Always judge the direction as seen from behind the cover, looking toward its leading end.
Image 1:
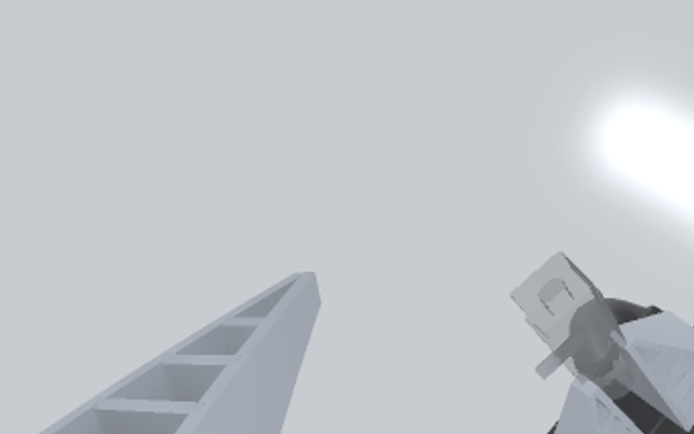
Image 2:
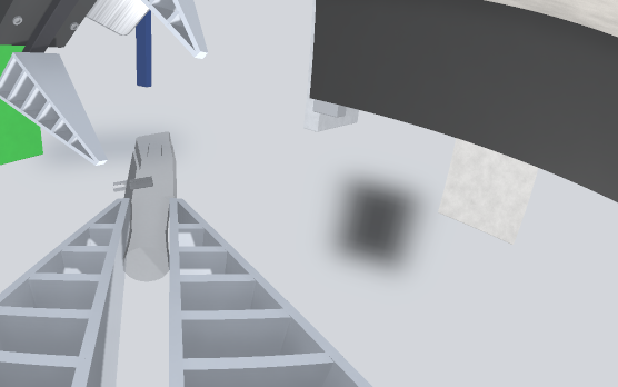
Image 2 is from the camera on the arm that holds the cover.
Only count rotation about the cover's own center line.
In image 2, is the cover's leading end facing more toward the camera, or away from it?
away
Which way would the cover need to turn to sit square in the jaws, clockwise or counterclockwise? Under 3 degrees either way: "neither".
clockwise
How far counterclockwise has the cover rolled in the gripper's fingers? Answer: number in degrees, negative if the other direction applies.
10
